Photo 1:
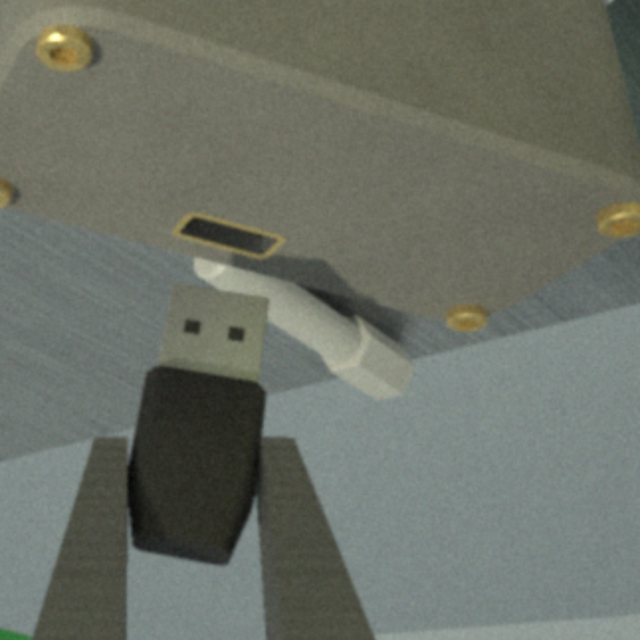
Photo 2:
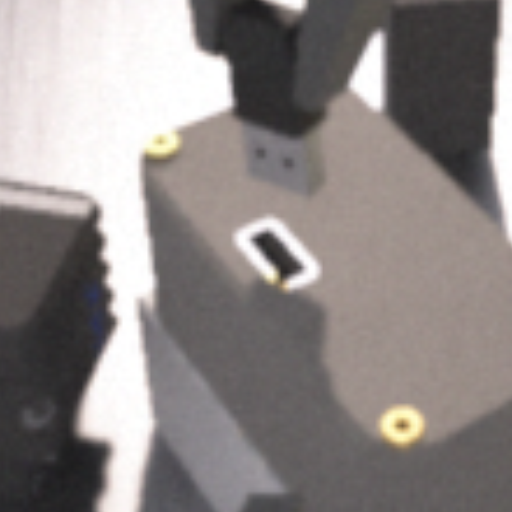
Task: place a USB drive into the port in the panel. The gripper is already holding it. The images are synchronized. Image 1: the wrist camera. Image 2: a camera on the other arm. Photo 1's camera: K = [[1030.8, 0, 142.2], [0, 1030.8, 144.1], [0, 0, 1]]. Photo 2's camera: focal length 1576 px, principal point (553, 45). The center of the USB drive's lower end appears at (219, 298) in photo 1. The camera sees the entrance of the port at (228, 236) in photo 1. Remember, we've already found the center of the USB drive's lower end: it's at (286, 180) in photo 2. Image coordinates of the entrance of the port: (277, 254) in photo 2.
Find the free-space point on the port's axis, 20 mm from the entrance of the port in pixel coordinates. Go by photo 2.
(271, 159)
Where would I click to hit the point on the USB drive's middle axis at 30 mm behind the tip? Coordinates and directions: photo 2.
(268, 14)
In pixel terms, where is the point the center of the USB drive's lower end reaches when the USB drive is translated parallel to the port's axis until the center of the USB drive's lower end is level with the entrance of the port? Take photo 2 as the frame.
(289, 234)
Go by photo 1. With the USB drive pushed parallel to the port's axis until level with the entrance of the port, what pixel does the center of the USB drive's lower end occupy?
(222, 217)
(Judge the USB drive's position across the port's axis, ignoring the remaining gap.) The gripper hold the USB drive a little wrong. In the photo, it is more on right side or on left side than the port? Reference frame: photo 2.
Right side
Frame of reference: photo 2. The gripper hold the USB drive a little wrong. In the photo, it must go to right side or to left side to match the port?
Left side
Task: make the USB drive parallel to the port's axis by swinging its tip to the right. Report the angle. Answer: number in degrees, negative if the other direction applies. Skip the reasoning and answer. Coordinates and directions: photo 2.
-3
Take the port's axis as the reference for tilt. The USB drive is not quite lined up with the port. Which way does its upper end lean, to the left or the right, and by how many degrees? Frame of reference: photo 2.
To the left, 3°
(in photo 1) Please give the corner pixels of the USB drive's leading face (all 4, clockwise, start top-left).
(172, 281), (269, 296), (266, 314), (171, 299)
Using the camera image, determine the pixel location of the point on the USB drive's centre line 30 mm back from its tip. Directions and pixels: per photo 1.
(181, 542)
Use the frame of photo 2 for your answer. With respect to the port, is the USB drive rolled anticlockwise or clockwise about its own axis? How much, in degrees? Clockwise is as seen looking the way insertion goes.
Anticlockwise, 22°
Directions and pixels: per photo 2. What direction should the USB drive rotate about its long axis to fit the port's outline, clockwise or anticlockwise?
Clockwise
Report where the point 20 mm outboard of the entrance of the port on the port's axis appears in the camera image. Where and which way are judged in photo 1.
(224, 377)
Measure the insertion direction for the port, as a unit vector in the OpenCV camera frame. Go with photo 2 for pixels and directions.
[-0.07, 0.79, 0.61]
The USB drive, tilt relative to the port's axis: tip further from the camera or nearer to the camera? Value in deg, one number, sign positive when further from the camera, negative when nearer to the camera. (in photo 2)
-6
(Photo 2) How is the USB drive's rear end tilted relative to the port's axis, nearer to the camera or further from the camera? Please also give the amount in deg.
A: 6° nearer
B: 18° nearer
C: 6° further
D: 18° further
C
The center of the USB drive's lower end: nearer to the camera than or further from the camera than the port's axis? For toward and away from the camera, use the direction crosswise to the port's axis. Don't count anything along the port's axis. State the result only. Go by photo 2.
Further
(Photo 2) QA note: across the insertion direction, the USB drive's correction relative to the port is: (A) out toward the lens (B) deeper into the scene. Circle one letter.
A
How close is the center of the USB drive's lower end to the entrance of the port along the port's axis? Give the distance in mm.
11.6 mm
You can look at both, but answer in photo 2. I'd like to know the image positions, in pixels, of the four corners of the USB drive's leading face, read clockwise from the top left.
(247, 176), (265, 161), (326, 184), (309, 200)
